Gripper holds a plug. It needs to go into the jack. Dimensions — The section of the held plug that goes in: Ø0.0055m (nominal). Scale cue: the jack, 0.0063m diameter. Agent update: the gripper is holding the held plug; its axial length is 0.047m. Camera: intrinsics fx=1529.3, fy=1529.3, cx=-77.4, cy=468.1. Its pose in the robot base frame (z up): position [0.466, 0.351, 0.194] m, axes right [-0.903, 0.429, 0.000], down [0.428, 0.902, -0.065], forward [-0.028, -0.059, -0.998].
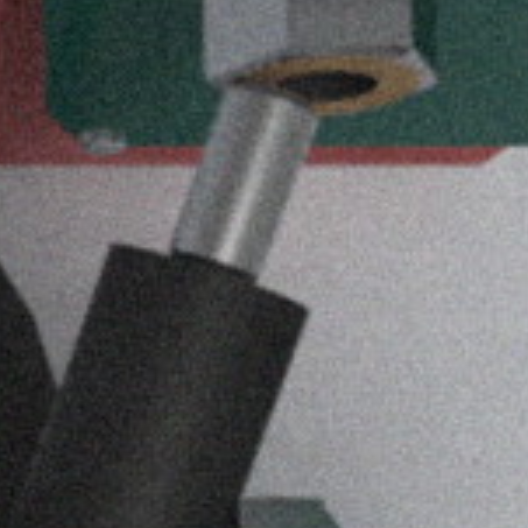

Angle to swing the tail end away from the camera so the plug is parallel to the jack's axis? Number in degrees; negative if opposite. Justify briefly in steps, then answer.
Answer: If it were straight, the plug would be seen about 73° from end-on
It's seen about 78° from end-on
Its tail end leans 78 - 73 = 5° away from the camera, so its tip points toward the camera
So: -5

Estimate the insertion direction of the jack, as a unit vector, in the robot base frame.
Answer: [-0.43, -0.90, 0.00]

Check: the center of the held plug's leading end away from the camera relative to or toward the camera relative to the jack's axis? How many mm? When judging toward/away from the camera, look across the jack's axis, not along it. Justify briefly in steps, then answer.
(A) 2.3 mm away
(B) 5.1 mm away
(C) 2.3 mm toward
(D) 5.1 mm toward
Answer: Tip at x=276, y=92, jack at x=321, y=87
Gap along the axis ≈ 0.8 mm
Pushed straight in, it lands at x=275, y=78
Its miss has a component of 12.6 px toward the camera
Scale that way ≈ 5.4 px/mm
Offset = 12.6 / 5.4 = 2.3 mm
So: C

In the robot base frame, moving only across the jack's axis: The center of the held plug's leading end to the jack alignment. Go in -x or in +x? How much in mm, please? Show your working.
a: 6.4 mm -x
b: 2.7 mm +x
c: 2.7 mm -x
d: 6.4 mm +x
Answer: Move right ≈ 2.5 mm, along [-0.88, 0.42, 0.24]
Move away from the camera ≈ 2.3 mm, along [-0.22, 0.10, -0.97]
x: 2.5 × -0.88 + 2.3 × -0.22 = -2.7 mm
So: c

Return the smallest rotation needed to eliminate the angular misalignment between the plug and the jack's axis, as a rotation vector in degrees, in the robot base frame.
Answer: [8, -4, 19]

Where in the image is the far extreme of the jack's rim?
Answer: x=321, y=103

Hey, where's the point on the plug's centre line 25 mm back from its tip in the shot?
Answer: x=125, y=508

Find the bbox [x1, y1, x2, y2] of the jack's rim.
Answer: [266, 69, 378, 103]

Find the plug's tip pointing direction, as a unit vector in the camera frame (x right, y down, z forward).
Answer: [0.33, -0.94, -0.09]

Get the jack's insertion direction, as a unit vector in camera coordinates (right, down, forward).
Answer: [0.00, -1.00, 0.07]

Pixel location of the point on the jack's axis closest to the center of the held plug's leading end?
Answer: x=322, y=101

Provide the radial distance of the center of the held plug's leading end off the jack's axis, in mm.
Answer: 3.5 mm
